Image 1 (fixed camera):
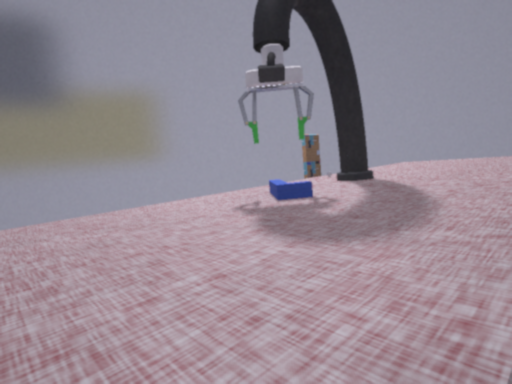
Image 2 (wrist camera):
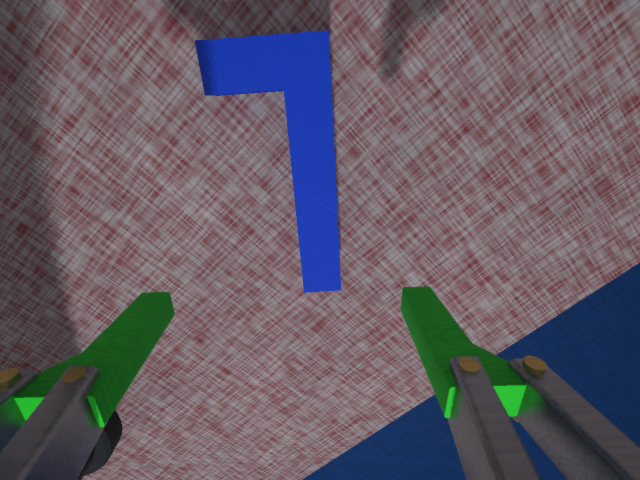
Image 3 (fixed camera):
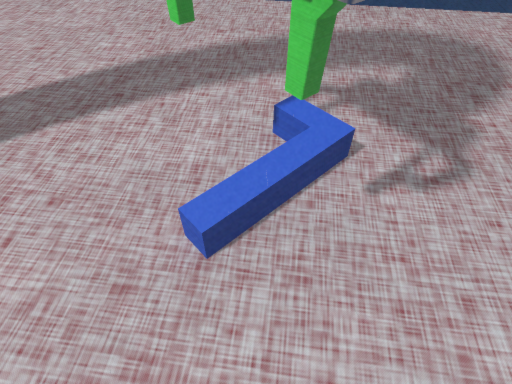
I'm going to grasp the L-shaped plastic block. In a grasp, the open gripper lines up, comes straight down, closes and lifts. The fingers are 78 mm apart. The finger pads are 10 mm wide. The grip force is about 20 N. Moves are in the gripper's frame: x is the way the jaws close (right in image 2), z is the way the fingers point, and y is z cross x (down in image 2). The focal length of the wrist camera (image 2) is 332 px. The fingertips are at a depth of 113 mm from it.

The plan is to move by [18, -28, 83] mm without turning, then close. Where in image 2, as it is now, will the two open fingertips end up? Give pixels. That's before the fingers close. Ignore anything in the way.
[256, 170] and [401, 167]

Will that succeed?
Yes.

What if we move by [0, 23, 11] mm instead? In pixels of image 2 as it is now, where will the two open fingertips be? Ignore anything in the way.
[194, 336] and [389, 332]

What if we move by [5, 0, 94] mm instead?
[241, 214] and [370, 212]
